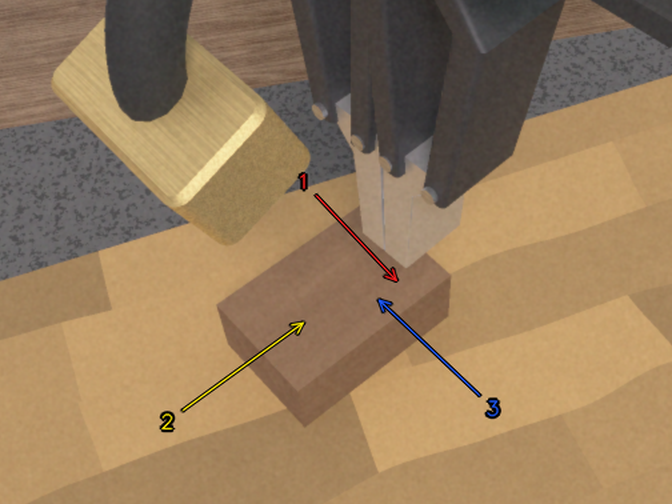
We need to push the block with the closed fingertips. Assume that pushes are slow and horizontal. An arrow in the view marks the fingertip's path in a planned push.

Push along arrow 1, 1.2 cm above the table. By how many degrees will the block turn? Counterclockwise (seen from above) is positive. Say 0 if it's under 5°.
-42
